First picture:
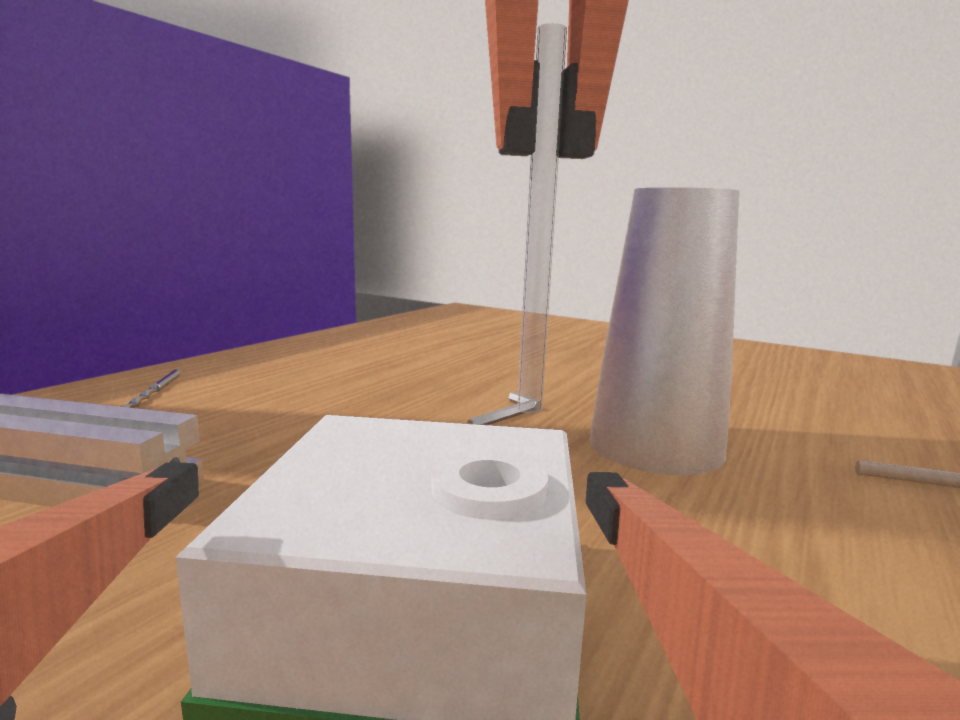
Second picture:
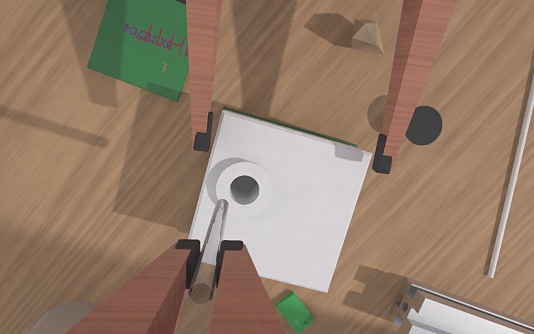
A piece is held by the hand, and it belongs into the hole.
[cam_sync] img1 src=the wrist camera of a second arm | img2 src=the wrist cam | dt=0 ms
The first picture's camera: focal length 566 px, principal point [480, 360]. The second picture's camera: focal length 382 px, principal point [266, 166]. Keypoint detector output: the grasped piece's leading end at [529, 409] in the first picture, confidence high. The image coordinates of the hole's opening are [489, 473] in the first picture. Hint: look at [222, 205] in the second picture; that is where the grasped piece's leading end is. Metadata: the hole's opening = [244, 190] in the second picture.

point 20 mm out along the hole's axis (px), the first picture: [492, 397]

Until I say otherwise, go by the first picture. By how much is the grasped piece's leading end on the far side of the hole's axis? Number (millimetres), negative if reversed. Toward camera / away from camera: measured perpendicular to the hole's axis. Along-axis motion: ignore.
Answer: 6.4

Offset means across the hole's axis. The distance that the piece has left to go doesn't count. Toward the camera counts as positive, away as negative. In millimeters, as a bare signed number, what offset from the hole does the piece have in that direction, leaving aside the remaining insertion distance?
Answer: -6.4
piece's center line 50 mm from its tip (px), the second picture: [213, 241]
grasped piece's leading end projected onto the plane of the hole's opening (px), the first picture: [526, 464]

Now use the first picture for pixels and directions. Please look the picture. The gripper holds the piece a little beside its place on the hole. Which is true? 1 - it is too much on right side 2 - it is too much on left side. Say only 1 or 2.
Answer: 1
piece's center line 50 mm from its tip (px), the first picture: [541, 206]
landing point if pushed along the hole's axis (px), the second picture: [223, 197]

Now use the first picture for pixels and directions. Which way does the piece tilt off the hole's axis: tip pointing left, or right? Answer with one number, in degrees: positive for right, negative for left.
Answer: 0

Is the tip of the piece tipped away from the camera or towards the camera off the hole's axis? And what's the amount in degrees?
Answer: 0°
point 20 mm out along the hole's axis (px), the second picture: [244, 199]
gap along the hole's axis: 15.2 mm

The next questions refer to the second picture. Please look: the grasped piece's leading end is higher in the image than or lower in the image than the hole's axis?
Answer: lower

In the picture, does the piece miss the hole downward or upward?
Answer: It misses downward in the picture.
